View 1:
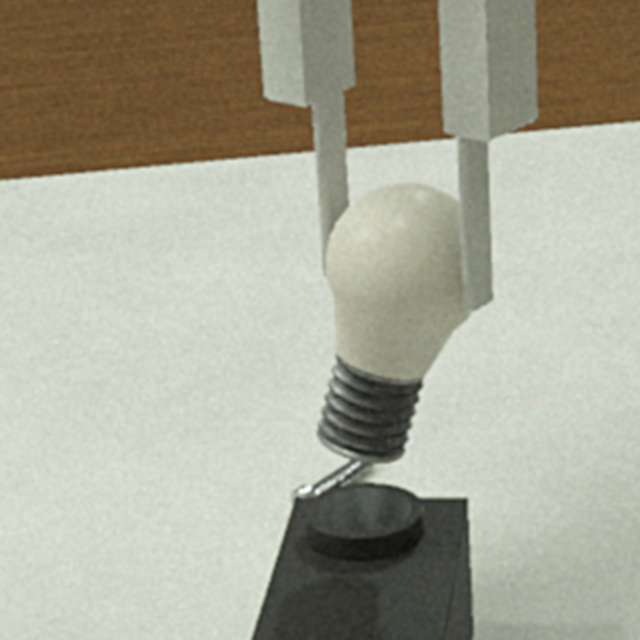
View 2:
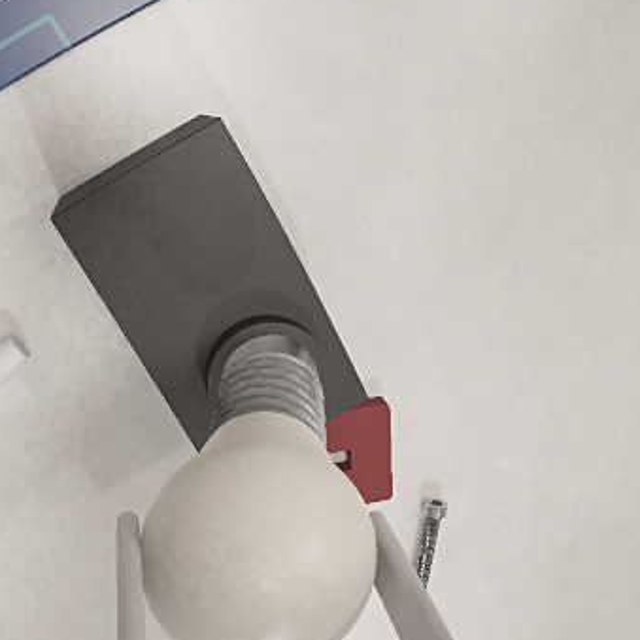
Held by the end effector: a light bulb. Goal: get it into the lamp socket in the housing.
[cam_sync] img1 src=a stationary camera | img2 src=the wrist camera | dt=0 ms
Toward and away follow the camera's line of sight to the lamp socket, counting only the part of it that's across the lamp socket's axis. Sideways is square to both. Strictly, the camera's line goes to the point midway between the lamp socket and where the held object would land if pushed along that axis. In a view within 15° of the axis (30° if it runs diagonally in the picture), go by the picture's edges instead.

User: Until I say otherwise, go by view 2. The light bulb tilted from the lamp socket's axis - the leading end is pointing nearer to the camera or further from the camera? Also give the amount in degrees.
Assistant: Nearer, 5°

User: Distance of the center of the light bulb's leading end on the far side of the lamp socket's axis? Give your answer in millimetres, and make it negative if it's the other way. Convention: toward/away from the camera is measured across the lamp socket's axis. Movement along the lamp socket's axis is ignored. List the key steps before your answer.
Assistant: View 2: leading end at (270, 395), lamp socket at (269, 383)
View 1: leading end at (359, 444), lamp socket at (363, 509)
Let g be the gap along the axis, d the offset away from view 2's camera, and s the offset to the right in view 2
s ≈ -1.3 mm
In view 2 it looks 2.7 mm out along the axis: 0.4 g + 0.92 d + 0.01 s = 2.7
In view 1 it looks 17.7 mm out along the axis: 0.89 g + 0.45 d + 0.07 s = 17.7
Solving: g = 23.7 mm, d = -7.4 mm
Answer: -7.4

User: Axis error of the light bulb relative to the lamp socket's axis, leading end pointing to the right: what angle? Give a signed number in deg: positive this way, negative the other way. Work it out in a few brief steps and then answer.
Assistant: Leading end at (270, 395)
50 mm back along its center line: (259, 542)
If it were straight, that would be at (321, 498)
The difference has a component of 76.9 px to the left
At about 5.45 px/mm, that's 76.9 / 5.45 = 14.1 mm
Its rear end leans asin(14.1 / 50) = 16° that way, so its leading end points to the right
Answer: 16

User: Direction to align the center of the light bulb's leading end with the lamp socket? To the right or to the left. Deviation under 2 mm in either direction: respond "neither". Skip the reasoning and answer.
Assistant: neither
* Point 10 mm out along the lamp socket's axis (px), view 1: (361, 477)
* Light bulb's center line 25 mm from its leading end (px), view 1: (381, 362)
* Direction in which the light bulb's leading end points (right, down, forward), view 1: [-0.24, 0.91, 0.34]
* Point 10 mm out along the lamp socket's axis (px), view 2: (277, 397)
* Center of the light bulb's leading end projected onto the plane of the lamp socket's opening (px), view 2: (253, 362)
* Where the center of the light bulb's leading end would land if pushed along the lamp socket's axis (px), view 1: (364, 521)
